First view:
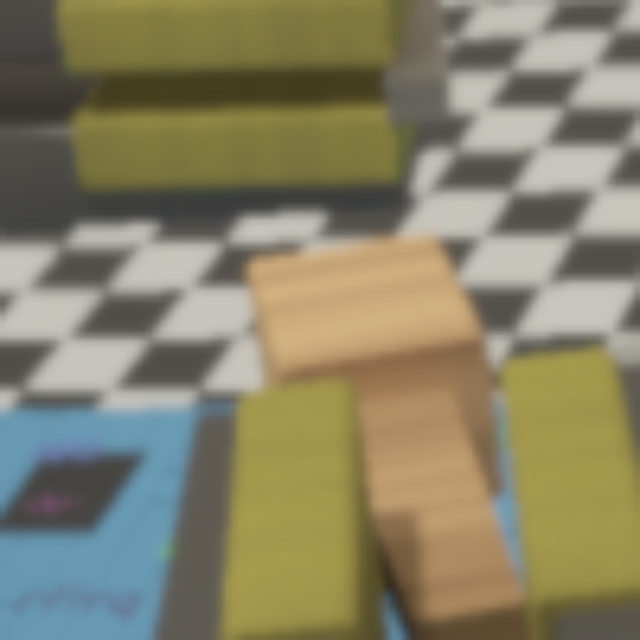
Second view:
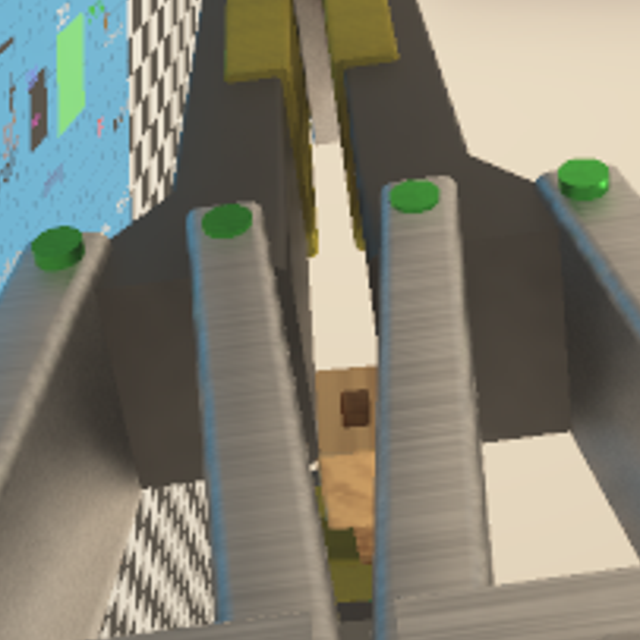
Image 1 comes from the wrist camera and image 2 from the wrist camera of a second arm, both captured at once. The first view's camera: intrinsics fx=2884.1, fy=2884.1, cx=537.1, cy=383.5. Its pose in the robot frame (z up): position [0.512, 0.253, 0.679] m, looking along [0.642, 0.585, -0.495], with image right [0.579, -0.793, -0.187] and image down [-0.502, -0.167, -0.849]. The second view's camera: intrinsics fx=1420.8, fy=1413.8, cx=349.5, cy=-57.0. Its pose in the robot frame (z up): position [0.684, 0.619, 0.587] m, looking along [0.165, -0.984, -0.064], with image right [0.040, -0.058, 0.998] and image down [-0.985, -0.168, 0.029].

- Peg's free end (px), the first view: (419, 100)
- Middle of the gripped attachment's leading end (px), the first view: (351, 323)
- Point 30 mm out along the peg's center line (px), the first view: (428, 214)
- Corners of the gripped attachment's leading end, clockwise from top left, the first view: (244, 261), (437, 230), (454, 382), (267, 414)
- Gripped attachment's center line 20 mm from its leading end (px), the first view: (392, 429)
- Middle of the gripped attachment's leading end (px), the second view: (355, 408)
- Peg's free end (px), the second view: (327, 130)
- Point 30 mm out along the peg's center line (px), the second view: (349, 287)
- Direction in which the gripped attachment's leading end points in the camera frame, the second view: [-0.09, -0.78, -0.63]
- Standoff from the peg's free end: 48.5 mm
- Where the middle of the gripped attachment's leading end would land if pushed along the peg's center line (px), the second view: (318, 161)
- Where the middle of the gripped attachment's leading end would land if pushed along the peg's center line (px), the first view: (349, 121)
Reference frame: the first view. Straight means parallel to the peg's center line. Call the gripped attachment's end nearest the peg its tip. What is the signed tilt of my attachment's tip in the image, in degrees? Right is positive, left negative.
-8°
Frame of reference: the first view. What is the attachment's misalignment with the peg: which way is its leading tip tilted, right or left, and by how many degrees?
Left, 8 degrees
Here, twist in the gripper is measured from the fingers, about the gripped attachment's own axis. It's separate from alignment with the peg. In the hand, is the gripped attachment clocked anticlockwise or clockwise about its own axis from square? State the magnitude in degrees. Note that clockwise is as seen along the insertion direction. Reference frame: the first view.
0°
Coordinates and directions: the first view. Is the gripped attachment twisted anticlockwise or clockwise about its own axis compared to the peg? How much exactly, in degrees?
3° anticlockwise
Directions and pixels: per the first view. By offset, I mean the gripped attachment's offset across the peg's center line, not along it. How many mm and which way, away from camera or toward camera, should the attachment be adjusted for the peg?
1.7 mm toward the camera.
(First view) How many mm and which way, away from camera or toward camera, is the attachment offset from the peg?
1.7 mm away from the camera.
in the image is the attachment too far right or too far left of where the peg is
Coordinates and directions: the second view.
too far left
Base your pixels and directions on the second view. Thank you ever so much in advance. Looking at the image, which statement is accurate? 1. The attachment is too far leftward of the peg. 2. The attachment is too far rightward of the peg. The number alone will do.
1
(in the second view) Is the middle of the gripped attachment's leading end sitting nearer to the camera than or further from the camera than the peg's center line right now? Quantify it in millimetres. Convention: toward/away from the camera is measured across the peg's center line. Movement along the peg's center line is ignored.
6.5 mm nearer
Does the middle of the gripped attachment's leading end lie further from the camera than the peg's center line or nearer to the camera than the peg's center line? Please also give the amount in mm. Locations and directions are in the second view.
6.5 mm nearer
